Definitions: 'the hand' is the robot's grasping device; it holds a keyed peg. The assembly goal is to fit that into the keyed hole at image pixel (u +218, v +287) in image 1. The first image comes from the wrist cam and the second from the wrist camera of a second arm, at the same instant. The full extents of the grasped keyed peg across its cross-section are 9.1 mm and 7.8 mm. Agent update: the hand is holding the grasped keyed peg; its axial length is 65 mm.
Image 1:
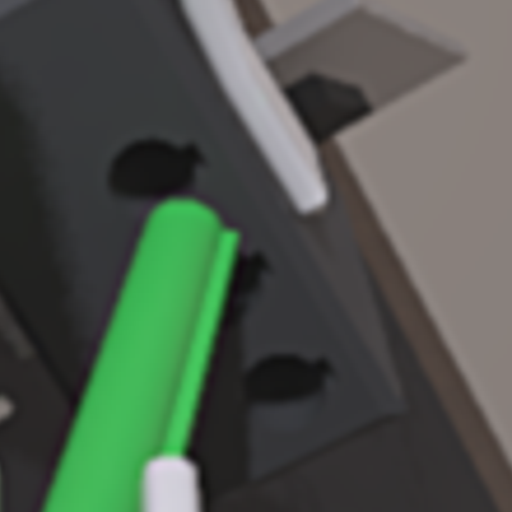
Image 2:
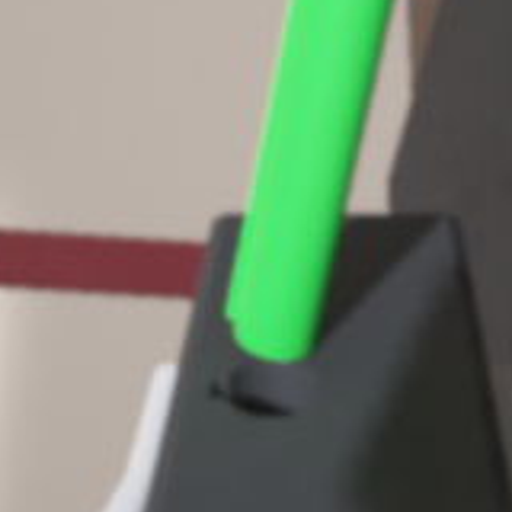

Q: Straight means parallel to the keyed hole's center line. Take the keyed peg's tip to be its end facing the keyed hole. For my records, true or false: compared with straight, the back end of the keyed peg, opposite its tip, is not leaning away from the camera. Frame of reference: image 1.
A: False
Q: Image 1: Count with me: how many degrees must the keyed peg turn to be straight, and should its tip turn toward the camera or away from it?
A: 6 degrees, away from the camera.
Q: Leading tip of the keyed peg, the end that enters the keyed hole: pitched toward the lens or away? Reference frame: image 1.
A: Toward the lens
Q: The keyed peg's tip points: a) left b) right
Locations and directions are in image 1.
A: b
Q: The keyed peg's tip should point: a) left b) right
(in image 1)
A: a
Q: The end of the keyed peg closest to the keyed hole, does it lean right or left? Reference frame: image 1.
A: It leans right.
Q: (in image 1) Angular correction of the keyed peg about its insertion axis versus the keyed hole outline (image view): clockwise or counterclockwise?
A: counterclockwise
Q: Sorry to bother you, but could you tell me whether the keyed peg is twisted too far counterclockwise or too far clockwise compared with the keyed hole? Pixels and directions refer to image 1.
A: Clockwise
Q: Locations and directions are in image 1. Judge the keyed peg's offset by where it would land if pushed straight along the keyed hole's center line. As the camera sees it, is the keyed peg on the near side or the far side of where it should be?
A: the near side
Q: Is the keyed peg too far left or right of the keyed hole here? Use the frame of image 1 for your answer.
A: left
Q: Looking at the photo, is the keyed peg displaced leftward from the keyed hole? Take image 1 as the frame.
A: Yes
